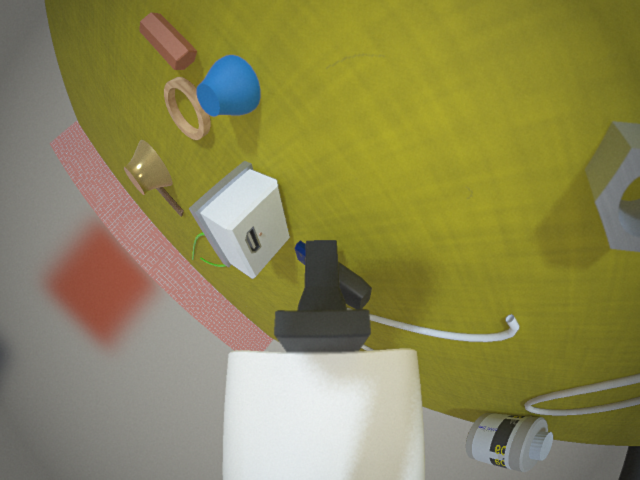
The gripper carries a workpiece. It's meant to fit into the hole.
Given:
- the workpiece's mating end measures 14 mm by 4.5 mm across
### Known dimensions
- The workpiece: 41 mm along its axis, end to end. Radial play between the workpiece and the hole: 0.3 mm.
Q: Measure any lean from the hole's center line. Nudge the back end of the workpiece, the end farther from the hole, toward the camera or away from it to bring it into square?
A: Away from it
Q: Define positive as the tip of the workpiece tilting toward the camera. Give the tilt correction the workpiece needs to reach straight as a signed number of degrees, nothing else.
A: 6
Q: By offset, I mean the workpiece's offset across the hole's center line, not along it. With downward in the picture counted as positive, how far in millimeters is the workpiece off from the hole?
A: -7.1 mm
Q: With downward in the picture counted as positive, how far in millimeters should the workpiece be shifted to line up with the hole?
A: +7.1 mm
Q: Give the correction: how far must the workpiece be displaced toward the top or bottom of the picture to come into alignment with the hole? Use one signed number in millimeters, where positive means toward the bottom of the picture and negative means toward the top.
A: +7.1 mm
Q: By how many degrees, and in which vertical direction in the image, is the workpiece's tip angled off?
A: 7° up
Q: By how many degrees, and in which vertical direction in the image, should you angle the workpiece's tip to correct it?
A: 7° down
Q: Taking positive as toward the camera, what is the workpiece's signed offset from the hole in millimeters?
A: -16.2 mm
